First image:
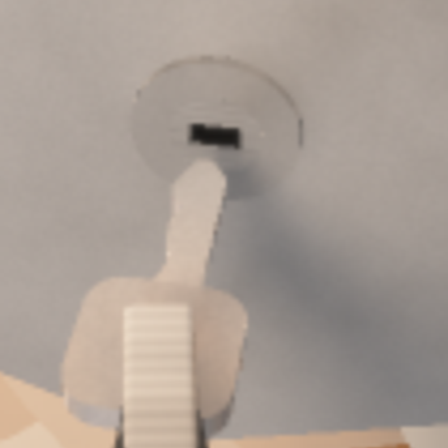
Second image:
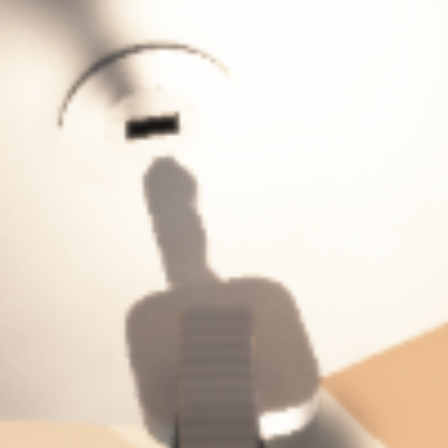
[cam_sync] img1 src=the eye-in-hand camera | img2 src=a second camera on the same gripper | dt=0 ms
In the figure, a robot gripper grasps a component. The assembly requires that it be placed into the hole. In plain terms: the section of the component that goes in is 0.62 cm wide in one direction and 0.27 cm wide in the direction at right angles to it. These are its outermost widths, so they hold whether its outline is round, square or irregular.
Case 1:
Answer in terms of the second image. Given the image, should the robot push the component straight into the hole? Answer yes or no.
Yes. It's lined up and straight, so slide it straight in.
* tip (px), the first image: [205, 168]
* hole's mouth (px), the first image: [215, 135]
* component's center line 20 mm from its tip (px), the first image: [174, 285]
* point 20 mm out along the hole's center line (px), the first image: [185, 245]
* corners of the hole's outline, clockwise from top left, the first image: [189, 122], [241, 129], [240, 148], [188, 142]
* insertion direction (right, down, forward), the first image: [0.20, -0.74, 0.64]
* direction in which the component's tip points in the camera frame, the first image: [0.20, -0.74, 0.64]
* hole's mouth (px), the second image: [152, 126]
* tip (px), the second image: [163, 164]
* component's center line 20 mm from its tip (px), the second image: [199, 286]
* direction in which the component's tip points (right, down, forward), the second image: [-0.23, -0.74, 0.63]
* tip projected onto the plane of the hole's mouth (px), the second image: [152, 128]
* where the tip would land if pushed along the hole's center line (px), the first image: [215, 133]
